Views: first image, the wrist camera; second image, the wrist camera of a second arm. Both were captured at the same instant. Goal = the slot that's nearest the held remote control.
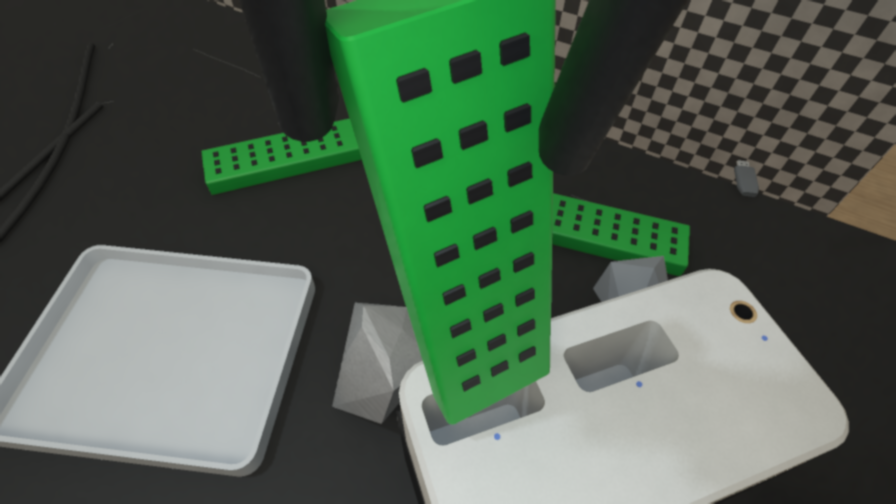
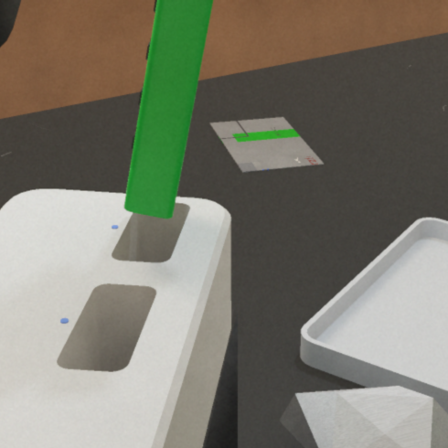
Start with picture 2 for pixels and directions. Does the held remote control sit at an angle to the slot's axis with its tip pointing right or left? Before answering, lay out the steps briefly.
Tip at (152, 192)
50 mm back along its center line: (184, 14)
If it were straight, that would be at (143, 12)
The difference has a component of 40.4 px right
At about 3.98 px/mm, that's 40.4 / 3.98 = 10.2 mm
Its top leans asin(10.2 / 50) = 12° that way, so its tip points left
Answer: left
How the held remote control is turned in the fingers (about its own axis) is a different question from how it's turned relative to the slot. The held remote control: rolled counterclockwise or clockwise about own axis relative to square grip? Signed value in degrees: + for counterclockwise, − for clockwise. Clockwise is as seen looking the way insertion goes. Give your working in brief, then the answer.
Across its tip, its midline runs from (131, 188) to (174, 196)
Square in the fingers, that would run from (134, 184) to (171, 199)
So it's rolled about 29° counterclockwise
Answer: 29
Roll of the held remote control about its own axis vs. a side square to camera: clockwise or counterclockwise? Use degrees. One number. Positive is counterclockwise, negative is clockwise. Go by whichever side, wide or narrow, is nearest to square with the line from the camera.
-1
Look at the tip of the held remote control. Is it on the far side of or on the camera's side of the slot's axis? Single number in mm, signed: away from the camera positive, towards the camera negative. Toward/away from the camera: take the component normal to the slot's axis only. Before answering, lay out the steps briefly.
Picture 2: tip at (152, 192), slot at (152, 230)
Picture 1: tip at (491, 382), slot at (483, 403)
Let g be the gap along the axis, d the offset away from picture 2's camera, and s the offset to the right in picture 2
s ≈ 0.5 mm
In picture 2 it looks 10.5 mm out along the axis: 0.89 g + 0.46 d = 10.5
In picture 1 it looks 6.3 mm out along the axis: 0.35 g - 0.68 d + 0.65 s = 6.3
Solving: g = 12.9 mm, d = -2.1 mm
Answer: -2.1
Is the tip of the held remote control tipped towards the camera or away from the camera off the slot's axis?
towards
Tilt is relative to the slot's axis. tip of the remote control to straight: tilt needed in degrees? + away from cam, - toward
+3°
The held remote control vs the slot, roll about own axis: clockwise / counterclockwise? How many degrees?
7 degrees counterclockwise
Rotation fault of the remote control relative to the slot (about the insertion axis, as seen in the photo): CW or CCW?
CCW
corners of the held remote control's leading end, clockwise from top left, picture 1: (432, 392), (528, 343), (550, 372), (450, 425)
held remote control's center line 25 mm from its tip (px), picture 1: (484, 332)
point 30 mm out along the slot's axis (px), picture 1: (491, 363)
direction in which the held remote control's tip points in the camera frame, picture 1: [0.13, 0.70, 0.71]
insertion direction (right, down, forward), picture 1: [-0.02, 0.59, 0.81]
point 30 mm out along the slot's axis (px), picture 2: (147, 132)
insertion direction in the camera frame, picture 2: [-0.05, 0.87, 0.50]
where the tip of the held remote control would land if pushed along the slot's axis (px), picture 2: (155, 233)
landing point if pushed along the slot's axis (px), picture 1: (488, 398)
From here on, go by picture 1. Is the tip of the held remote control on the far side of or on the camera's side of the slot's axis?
far side
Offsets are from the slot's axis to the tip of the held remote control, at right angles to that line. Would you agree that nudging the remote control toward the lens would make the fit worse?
No
